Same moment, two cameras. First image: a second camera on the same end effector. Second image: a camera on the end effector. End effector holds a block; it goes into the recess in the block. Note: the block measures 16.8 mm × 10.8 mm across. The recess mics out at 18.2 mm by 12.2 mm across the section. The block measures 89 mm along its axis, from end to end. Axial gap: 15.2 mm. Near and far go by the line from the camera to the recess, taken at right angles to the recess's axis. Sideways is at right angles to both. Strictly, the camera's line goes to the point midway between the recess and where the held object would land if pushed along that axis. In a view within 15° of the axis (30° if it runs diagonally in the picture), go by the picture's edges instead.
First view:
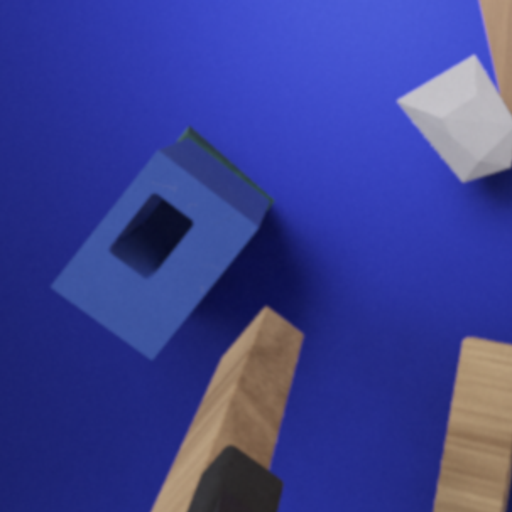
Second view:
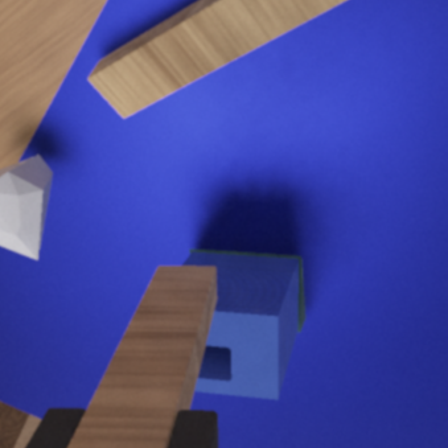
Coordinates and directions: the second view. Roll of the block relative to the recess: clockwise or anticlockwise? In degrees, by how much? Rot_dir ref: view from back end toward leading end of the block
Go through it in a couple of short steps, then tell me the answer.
Across its leading end, its midline runs from [161, 281] to [214, 282]
Matched to the recess, that would run from [161, 281] to [214, 282]
So it's rolled about 0°
Final answer: 0°
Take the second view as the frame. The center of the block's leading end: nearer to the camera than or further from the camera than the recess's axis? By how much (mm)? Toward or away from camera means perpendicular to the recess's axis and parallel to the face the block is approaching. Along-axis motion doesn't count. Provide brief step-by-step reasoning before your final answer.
The second view: leading end at [187, 282], recess at [203, 362]
The first view: leading end at [263, 345], recess at [151, 236]
Let g be the gap along the axis, d the offset away from the second view's camera, and s the offset to the right in the second view
s ≈ -16.6 mm
In the second view it looks -17.4 mm out along the axis: 0.57 g + 0.82 d + 0.05 s = -17.4
In the first view it looks 34.7 mm across the axis (down is positive): -0.94 d - 0.34 s = 34.7
Solving: g = 15.4 mm, d = -30.9 mm
Final answer: 30.9 mm nearer
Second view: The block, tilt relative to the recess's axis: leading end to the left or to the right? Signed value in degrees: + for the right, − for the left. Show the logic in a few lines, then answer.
Leading end at [187, 282]
50 mm back along its center line: [152, 379]
If it were straight, that would be at [118, 379]
The difference has a component of 29.1 px to the right
At about 4.66 px/mm, that's 29.1 / 4.66 = 6.2 mm
Its back end leans asin(6.2 / 50) = 7° that way, so its leading end points to the left
Final answer: -7
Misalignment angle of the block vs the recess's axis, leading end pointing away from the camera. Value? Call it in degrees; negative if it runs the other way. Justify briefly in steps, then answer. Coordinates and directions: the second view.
Leading end at [187, 282]
50 mm back along its center line: [152, 379]
If it were straight, that would be at [118, 379]
The difference has a component of 15.2 px nearer to the camera
At about 3.88 px/mm, that's 15.2 / 3.88 = 3.9 mm
Its back end leans asin(3.9 / 50) = 4° that way, so its leading end points further from the camera
Final answer: 4
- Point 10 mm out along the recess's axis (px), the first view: [142, 244]
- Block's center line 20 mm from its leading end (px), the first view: [248, 387]
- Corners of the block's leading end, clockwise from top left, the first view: [267, 308], [300, 333], [259, 381], [226, 357]
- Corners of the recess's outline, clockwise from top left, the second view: [176, 342], [231, 347], [231, 381], [177, 376]
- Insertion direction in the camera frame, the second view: [0.17, -0.26, 0.95]
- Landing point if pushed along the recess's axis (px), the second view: [202, 261]
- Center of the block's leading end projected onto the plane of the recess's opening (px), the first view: [267, 326]
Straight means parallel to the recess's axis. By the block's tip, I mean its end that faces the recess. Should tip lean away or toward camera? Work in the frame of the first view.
away
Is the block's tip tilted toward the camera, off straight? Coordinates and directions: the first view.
Yes.
